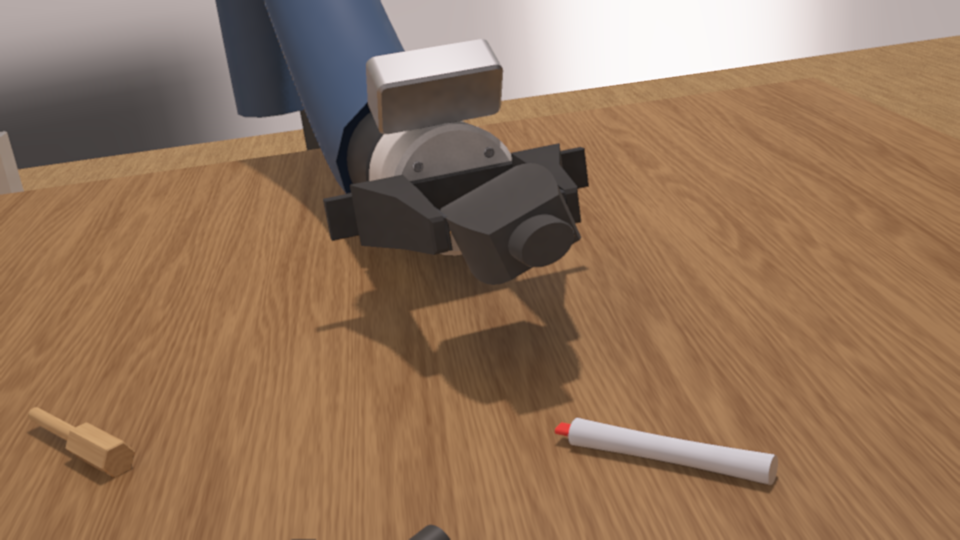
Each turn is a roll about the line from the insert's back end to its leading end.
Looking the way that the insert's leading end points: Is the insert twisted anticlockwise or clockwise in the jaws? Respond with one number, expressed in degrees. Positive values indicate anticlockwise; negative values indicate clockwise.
-18
